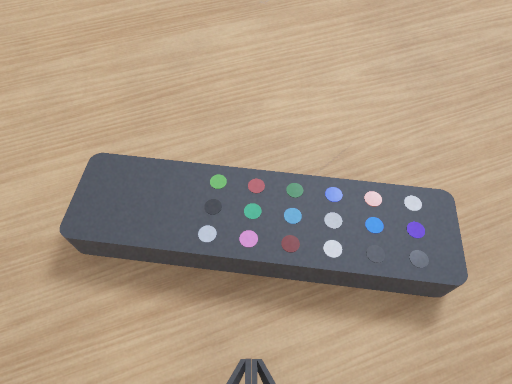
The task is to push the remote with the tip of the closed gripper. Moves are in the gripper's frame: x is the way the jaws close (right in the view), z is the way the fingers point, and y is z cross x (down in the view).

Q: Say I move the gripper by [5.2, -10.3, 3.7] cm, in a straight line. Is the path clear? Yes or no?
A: Yes
